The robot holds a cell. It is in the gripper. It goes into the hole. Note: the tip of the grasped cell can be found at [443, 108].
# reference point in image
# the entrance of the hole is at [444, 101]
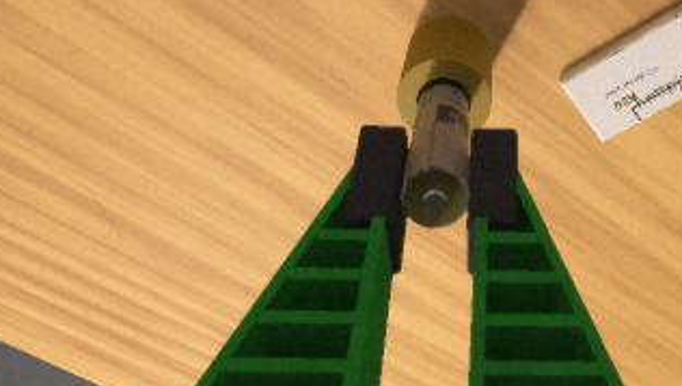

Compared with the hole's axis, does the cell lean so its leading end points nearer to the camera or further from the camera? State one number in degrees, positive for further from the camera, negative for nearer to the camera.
12

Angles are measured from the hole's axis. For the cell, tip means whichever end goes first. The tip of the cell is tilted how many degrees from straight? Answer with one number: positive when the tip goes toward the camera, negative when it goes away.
-12°

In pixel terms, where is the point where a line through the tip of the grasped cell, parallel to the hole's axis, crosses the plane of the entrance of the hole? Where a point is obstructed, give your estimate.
[444, 101]

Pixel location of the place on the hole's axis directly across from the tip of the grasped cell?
[443, 108]

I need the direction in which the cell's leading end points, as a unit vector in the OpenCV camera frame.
[-0.07, -0.35, 0.93]

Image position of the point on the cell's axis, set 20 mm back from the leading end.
[440, 143]

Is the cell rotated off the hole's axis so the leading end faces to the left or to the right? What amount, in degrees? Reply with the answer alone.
1° left

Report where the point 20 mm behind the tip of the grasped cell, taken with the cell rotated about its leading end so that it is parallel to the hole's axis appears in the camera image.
[435, 163]
